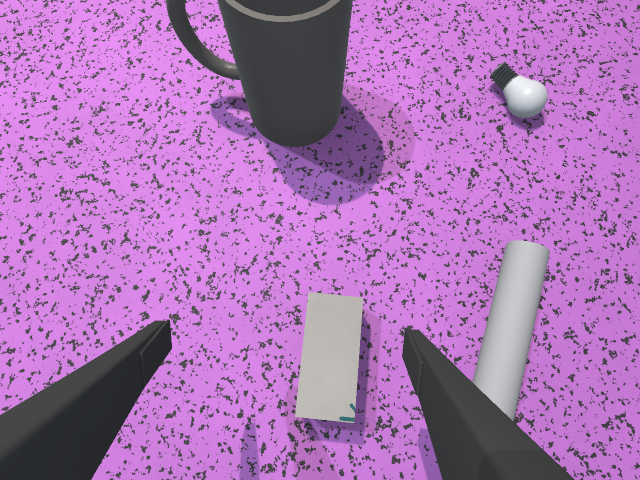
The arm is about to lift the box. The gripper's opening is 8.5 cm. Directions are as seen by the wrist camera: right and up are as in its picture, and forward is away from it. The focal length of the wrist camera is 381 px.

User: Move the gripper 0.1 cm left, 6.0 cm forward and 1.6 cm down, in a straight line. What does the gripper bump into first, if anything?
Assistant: Nothing
